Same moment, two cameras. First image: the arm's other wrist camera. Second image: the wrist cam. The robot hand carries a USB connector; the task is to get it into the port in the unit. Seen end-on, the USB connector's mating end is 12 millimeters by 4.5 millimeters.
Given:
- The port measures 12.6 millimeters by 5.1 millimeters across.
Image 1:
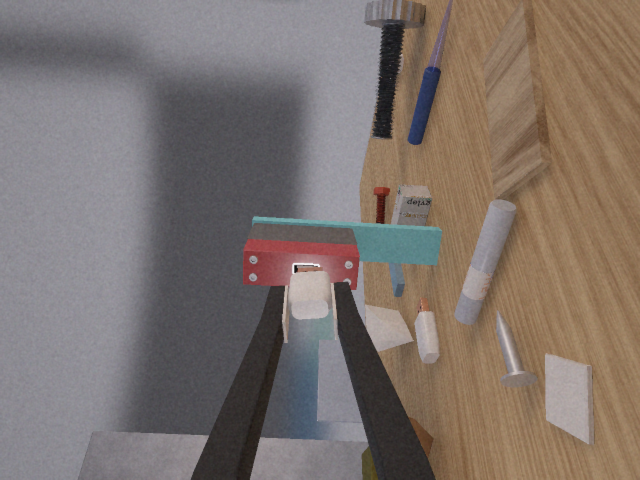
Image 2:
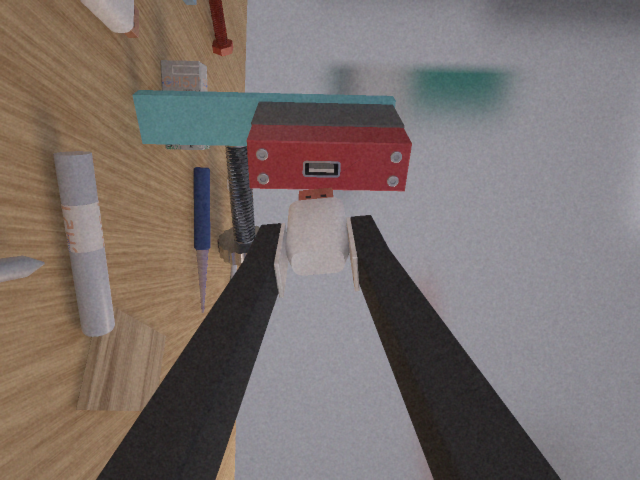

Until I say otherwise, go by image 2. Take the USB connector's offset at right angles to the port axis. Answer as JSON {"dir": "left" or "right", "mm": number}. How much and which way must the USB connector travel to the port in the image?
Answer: {"dir": "right", "mm": 2.3}
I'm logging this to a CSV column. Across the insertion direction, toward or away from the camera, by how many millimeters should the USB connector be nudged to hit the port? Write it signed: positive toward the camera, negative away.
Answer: 4.0
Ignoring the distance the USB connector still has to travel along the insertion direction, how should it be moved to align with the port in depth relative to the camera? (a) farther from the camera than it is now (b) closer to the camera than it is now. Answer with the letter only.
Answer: b
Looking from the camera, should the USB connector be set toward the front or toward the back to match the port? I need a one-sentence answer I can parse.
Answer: It should be set toward the front.
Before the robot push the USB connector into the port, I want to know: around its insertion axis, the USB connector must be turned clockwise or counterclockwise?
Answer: Clockwise
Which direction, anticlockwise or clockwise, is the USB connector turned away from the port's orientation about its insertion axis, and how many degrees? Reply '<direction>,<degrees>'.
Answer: anticlockwise,7.1
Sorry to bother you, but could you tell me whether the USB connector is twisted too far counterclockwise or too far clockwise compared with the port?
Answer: Counterclockwise
